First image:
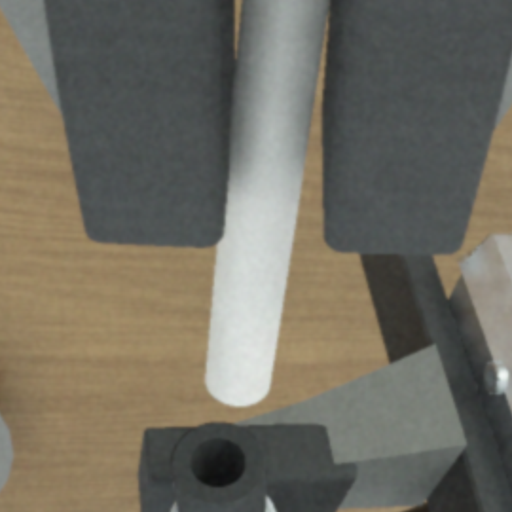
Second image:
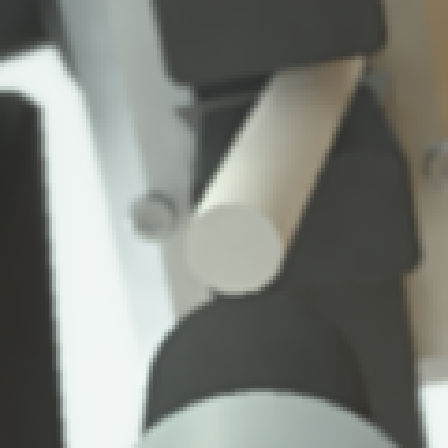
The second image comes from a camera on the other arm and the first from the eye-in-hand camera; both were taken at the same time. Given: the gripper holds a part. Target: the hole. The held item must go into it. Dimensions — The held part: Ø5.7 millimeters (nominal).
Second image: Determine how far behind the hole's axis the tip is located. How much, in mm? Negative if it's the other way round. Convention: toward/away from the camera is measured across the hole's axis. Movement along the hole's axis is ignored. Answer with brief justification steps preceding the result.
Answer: The second image: tip at [232, 249], hole at [254, 393]
The first image: tip at [237, 381], hole at [218, 462]
Let g be the gap along the axis, d the offset away from the second image's camera, and s the offset to the right in the second image
s ≈ -0.9 mm
In the second image it looks 8.4 mm out along the axis: 0.34 g - 0.94 d - 0.01 s = 8.4
In the first image it looks 7.1 mm out along the axis: 0.42 g - 0.02 d + 0.91 s = 7.1
Solving: g = 18.8 mm, d = -2.1 mm
Answer: -2.1

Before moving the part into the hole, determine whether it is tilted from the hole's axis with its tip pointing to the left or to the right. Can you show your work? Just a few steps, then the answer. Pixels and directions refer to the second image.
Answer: Tip at [232, 249]
30 mm back along its center line: [304, 102]
If it were straight, that would be at [230, 146]
The difference has a component of 75.1 px to the right
At about 13.77 px/mm, that's 75.1 / 13.77 = 5.5 mm
Its rear end leans asin(5.5 / 30) = 11° that way, so its tip points to the left
Answer: Left

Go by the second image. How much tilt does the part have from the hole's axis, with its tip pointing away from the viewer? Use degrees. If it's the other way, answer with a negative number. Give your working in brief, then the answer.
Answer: Tip at [232, 249]
30 mm back along its center line: [304, 102]
If it were straight, that would be at [230, 146]
The difference has a component of 43.4 px toward the viewer
At about 13.18 px/mm, that's 43.4 / 13.18 = 3.3 mm
Its rear end leans asin(3.3 / 30) = 6° that way, so its tip points away from the viewer
Answer: 6

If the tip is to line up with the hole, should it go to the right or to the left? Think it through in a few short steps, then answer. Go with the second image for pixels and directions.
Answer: Tip at [232, 249], hole at [254, 393]
Gap along the axis ≈ 18.8 mm
Pushed straight in, it lands at [234, 349]
Its miss has a component of 17.9 px to the left
Scale that way ≈ 21.04 px/mm
Offset = 17.9 / 21.04 = 0.9 mm
Answer: Right
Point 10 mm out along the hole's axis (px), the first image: [214, 420]
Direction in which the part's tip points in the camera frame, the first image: [-0.12, 0.85, 0.51]
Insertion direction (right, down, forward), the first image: [-0.04, 0.74, 0.67]
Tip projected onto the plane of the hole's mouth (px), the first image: [240, 467]
